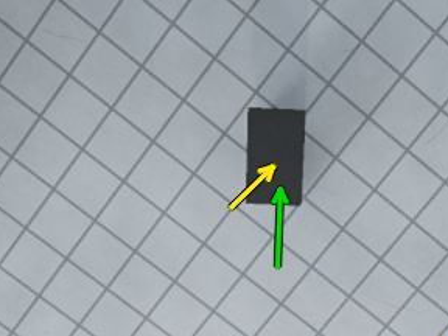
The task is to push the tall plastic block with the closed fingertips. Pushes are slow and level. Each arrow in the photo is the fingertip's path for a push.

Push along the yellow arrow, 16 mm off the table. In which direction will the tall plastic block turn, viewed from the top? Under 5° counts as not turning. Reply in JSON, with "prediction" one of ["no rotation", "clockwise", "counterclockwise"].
{"prediction": "counterclockwise"}
